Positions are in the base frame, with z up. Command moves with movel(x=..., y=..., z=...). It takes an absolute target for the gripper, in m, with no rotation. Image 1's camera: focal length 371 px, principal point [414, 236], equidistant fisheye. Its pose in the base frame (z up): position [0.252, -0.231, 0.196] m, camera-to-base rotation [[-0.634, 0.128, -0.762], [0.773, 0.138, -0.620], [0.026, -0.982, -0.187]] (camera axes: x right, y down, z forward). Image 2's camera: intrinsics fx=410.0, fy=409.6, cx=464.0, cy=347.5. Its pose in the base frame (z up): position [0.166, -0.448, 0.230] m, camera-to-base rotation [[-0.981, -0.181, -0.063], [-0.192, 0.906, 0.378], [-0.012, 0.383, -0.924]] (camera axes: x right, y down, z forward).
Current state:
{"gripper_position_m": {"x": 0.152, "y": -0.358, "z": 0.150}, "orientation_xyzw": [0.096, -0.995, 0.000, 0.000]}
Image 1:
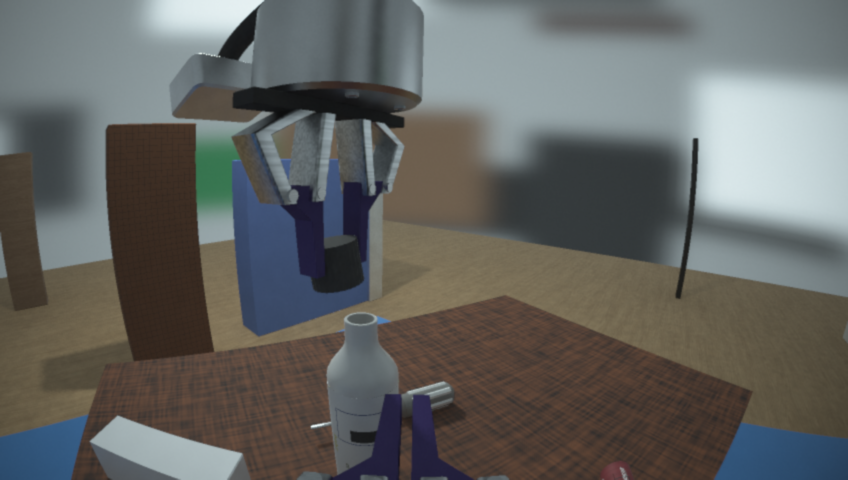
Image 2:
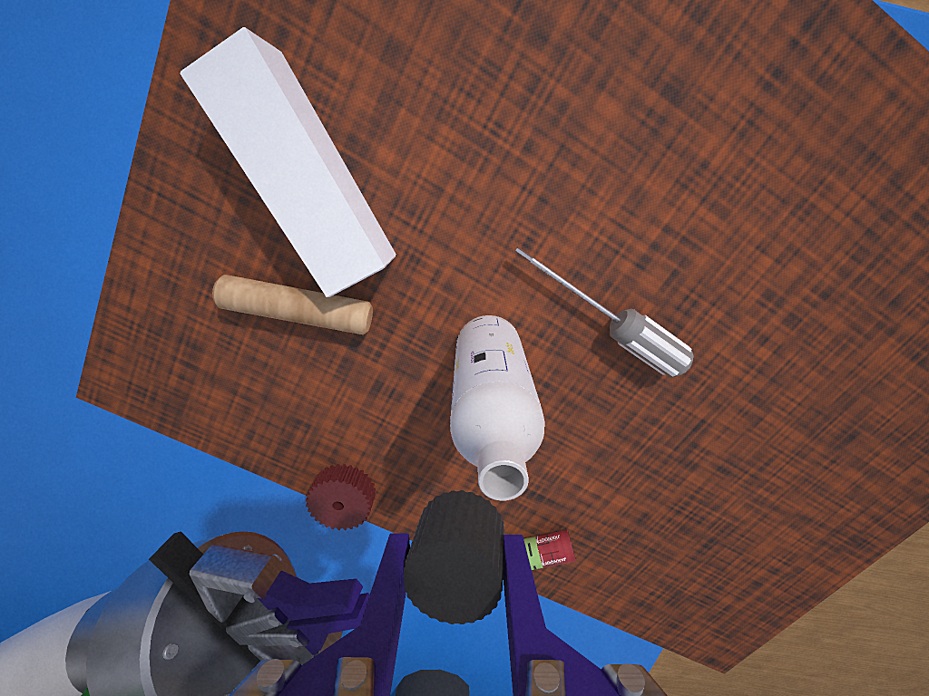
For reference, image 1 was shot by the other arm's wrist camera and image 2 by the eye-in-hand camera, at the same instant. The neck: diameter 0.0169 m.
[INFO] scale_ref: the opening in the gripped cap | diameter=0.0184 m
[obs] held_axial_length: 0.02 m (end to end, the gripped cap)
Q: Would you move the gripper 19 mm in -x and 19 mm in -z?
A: movel(x=0.133, y=-0.358, z=0.131)
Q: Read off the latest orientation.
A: [0.096, -0.995, 0.000, 0.000]
